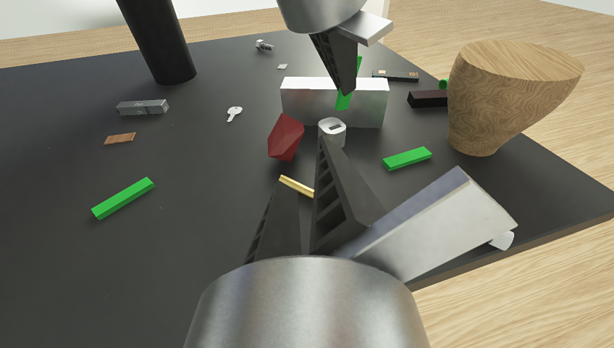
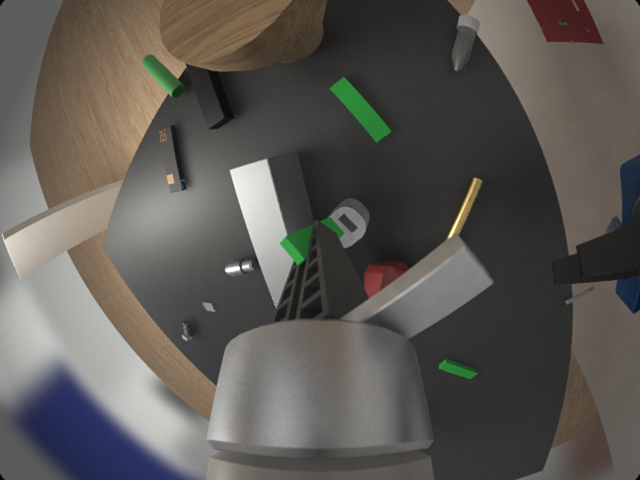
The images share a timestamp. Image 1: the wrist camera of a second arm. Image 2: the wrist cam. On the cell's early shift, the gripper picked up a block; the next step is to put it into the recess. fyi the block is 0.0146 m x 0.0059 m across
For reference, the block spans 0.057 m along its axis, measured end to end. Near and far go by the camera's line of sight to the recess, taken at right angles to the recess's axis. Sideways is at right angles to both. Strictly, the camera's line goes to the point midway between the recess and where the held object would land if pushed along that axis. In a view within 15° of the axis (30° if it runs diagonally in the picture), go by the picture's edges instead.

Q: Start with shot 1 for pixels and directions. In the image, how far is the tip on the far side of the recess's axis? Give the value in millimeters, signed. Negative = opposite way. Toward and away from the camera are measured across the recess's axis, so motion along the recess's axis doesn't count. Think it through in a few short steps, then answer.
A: Shot 1: tip at (340, 108), recess at (334, 127)
Shot 2: tip at (334, 227), recess at (348, 223)
Let g be the gap along the axis, d the offset away from shot 1's camera, and s the offset to the right in shot 1
s ≈ 5.6 mm
In shot 1 it looks 20.3 mm out along the axis: 0.82 g + 0.57 d - 0.01 s = 20.3
In shot 2 it looks -6.6 mm across the axis (right is positive): -0.81 d - 0.59 s = -6.6
Solving: g = 22.0 mm, d = 4.1 mm
Answer: 4.1
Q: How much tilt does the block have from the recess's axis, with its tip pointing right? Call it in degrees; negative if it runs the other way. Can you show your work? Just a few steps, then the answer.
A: Tip at (340, 108)
10 mm back along its center line: (343, 100)
If it were straight, that would be at (341, 100)
The difference has a component of 1.7 px right
At about 0.92 px/mm, that's 1.7 / 0.92 = 1.8 mm
Its rear end leans asin(1.8 / 10) = 10° that way, so its tip points left
Answer: -10
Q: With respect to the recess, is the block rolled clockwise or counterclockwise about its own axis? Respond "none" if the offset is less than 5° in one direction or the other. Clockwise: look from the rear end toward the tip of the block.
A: none
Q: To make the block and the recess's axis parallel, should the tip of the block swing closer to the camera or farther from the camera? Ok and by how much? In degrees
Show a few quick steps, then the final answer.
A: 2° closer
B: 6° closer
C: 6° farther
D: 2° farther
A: Tip at (340, 108)
10 mm back along its center line: (343, 100)
If it were straight, that would be at (341, 100)
The difference has a component of 0.5 px farther from the camera
At about 0.46 px/mm, that's 0.5 / 0.46 = 1.1 mm
Its rear end leans asin(1.1 / 10) = 6° that way, so its tip points closer to the camera
Answer: C
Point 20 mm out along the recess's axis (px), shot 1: (335, 112)
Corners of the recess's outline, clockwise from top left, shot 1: (327, 127), (338, 123), (342, 126), (330, 130)
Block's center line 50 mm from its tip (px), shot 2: (298, 247)
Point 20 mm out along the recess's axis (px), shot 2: (342, 233)
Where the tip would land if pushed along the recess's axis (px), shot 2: (341, 217)
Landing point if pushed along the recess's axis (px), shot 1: (339, 125)
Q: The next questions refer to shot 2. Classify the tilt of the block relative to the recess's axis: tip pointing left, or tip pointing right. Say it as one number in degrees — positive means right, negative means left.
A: 11
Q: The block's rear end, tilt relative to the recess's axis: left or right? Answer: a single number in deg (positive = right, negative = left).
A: -11
